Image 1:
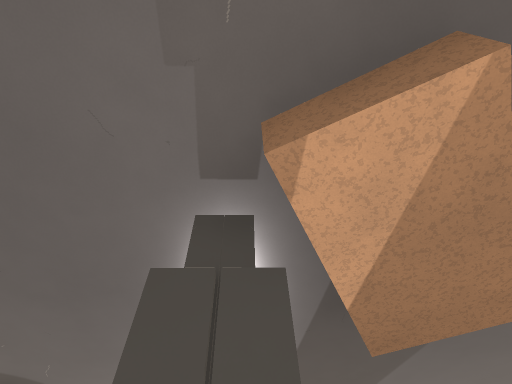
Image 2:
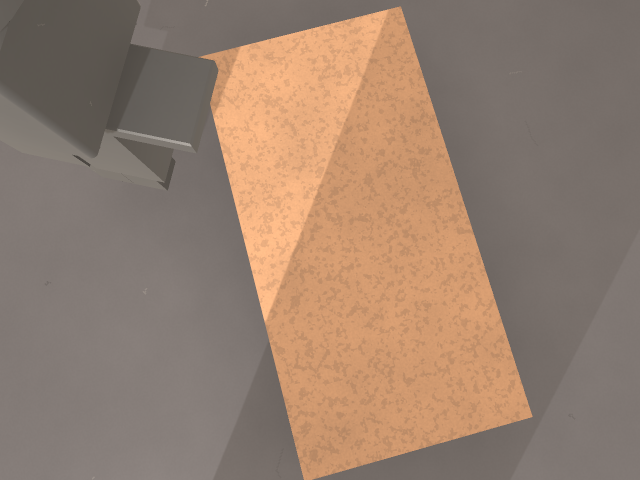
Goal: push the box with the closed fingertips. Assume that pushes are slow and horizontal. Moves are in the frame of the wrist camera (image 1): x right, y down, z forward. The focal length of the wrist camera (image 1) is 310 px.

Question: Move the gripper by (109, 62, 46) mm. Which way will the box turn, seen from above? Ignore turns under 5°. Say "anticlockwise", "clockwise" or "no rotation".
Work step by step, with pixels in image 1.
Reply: The push goes from (225, 225) to (405, 315).
In image 1, it goes mostly right.
The center of mass is at (403, 235).
The push's line passes below the center of mass.
Pushing right, below the center of mass, turns it counterclockwise.
Answer: anticlockwise

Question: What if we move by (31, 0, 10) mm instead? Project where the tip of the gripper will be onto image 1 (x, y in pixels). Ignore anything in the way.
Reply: (287, 222)

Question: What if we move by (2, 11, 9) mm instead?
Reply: (230, 244)
